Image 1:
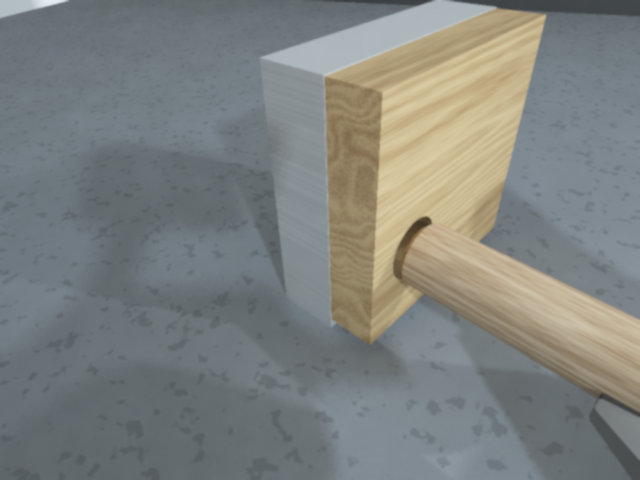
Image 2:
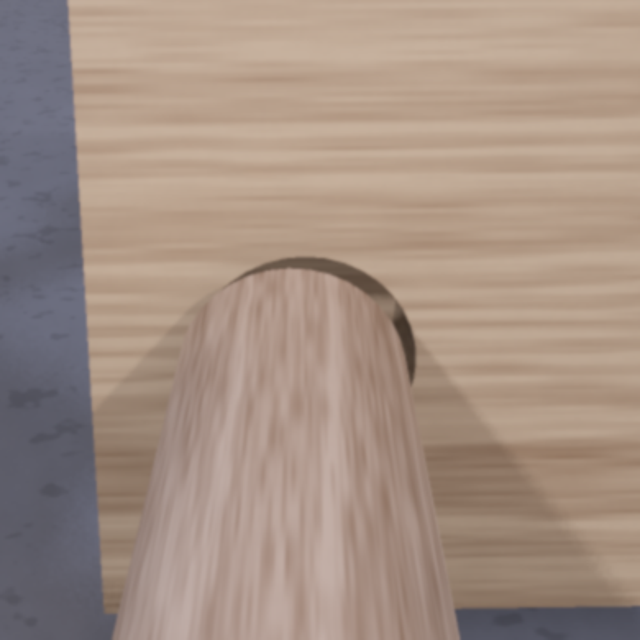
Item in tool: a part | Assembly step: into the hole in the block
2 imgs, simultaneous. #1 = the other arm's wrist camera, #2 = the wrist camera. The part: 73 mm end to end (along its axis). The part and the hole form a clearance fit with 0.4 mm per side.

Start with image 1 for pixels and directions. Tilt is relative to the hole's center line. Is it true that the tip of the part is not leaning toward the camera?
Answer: Yes
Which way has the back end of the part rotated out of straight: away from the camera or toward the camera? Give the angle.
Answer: Toward the camera, 2°
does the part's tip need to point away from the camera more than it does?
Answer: no
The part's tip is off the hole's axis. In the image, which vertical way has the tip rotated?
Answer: Up
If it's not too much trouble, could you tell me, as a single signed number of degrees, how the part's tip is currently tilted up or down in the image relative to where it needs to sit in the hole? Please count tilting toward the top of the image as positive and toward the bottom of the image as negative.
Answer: +2°
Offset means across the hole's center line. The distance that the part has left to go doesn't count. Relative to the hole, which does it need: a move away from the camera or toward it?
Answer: away
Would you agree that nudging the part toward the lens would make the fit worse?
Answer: Yes
